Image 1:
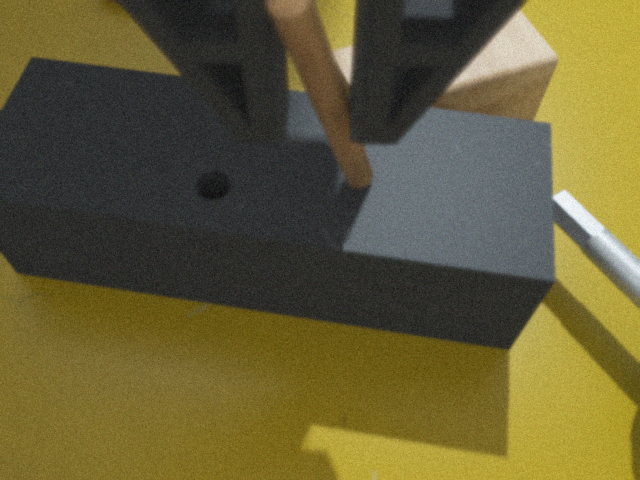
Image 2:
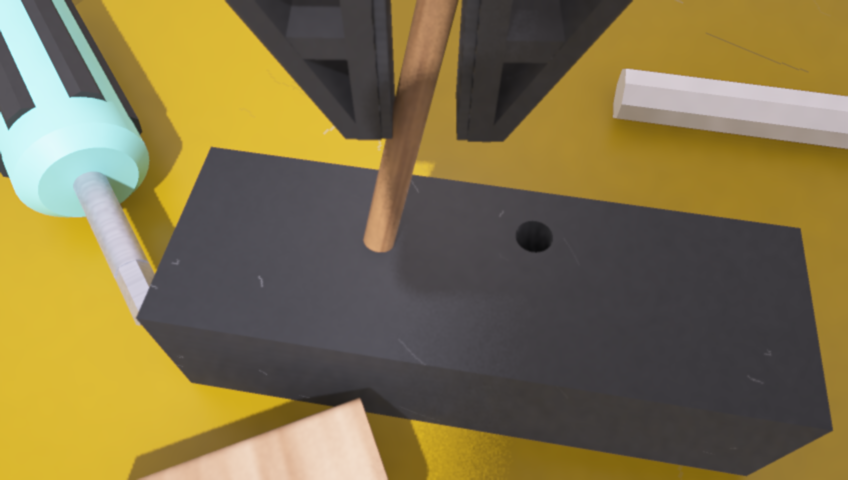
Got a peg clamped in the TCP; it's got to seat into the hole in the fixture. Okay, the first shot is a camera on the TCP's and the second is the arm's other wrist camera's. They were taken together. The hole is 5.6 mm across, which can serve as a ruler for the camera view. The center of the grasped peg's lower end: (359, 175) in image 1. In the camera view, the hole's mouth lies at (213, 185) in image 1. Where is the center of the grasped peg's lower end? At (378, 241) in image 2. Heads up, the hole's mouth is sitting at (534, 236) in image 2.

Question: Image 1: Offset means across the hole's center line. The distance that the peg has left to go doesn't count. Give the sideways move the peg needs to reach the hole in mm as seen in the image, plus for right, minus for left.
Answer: -23 mm

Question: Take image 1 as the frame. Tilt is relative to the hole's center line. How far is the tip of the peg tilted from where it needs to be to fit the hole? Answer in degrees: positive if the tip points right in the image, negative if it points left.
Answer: +13°

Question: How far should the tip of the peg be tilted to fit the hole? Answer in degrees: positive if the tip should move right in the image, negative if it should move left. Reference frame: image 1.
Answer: -13°

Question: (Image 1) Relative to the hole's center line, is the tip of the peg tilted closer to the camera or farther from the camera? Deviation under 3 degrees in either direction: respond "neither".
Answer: Farther
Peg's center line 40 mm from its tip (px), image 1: (300, 25)
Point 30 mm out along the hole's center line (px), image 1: (180, 32)
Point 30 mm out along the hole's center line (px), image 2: (574, 90)
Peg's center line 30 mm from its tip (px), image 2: (424, 55)
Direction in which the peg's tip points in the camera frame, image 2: [-0.22, 0.72, 0.66]
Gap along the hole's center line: 1 mm
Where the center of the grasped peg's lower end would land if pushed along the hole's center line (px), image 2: (379, 244)
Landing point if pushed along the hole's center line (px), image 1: (359, 178)

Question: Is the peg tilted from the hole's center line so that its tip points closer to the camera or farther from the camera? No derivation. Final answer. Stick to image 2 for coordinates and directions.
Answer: Closer

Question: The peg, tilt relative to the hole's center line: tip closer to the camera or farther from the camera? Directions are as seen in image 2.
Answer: Closer

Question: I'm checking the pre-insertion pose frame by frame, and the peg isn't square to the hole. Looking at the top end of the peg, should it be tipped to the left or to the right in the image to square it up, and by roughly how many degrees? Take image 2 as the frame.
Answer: To the left, about 11°

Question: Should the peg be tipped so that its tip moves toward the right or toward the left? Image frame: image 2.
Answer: Its tip should move toward the right.
